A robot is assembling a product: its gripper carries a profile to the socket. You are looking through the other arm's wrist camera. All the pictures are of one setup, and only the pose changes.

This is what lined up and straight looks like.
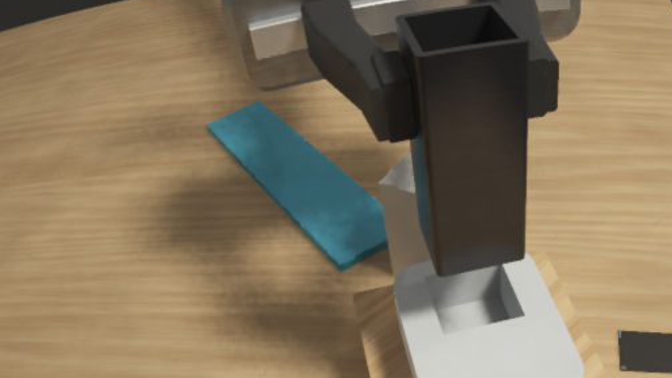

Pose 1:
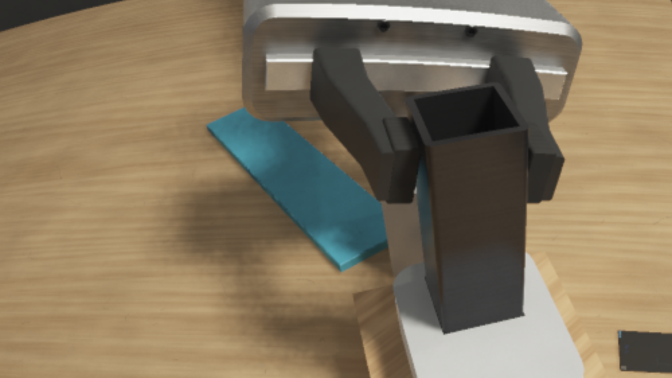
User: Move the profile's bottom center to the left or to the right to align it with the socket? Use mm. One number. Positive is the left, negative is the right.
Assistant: 0
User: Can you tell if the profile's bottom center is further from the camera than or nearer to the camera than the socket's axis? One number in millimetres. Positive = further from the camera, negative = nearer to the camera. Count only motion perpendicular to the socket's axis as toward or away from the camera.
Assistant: 0
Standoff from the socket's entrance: 0 mm

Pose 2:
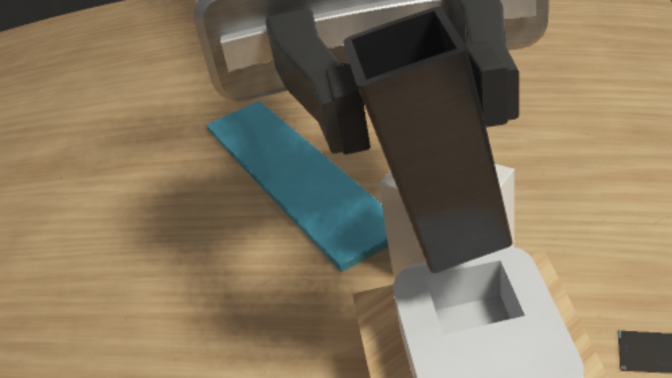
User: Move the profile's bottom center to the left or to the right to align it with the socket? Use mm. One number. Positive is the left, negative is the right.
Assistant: -3
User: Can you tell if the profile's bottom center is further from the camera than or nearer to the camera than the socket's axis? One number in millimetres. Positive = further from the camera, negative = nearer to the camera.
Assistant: 8
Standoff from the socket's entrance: 25 mm

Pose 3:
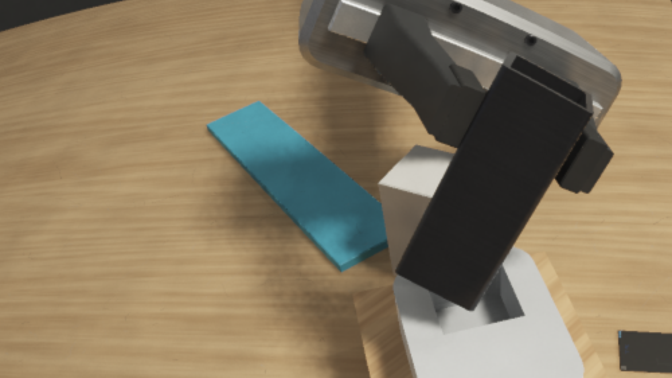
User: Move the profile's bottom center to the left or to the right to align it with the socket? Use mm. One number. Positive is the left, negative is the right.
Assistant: -11
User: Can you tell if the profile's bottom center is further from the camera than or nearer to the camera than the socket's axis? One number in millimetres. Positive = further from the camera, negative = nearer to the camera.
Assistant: -1
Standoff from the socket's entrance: 14 mm

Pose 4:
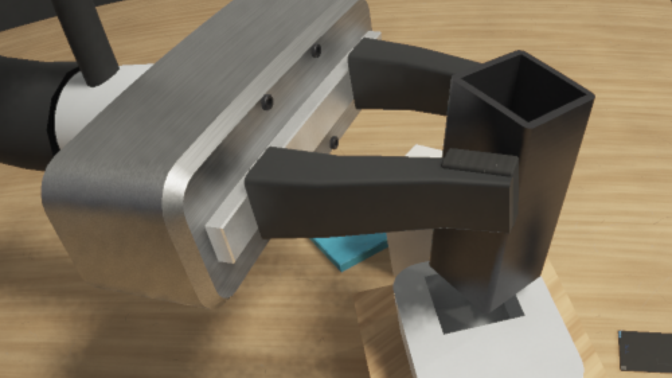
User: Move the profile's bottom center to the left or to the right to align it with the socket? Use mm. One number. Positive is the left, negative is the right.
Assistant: 5
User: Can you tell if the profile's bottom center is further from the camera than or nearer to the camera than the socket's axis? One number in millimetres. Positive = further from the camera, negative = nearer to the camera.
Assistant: 2
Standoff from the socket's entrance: 12 mm

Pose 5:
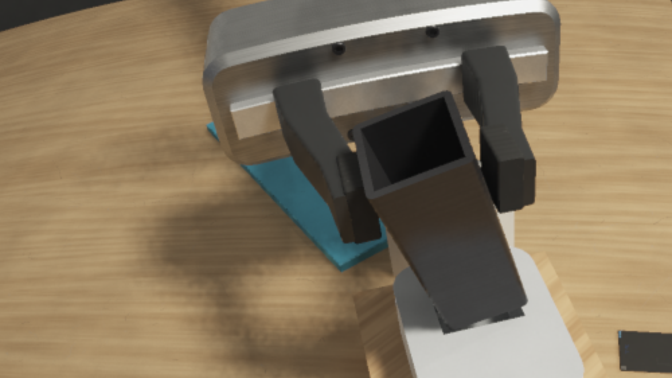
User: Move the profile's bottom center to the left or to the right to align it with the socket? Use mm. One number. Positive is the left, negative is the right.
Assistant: 2
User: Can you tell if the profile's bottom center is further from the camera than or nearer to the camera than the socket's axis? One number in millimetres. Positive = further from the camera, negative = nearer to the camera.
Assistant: 0
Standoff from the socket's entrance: 6 mm

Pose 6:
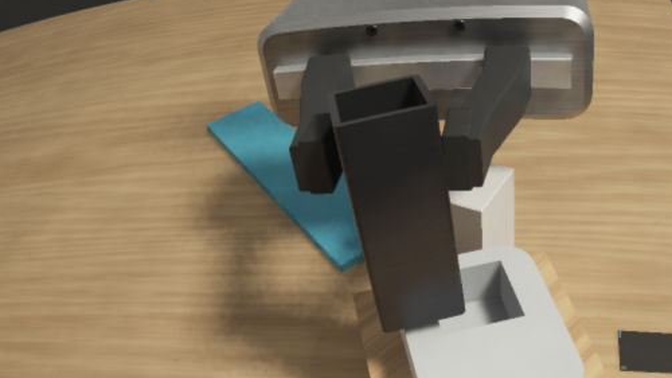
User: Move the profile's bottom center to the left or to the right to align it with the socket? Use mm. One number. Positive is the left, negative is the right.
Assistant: -21
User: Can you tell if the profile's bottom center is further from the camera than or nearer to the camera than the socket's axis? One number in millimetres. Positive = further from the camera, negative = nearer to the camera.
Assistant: -2
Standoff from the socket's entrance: 4 mm
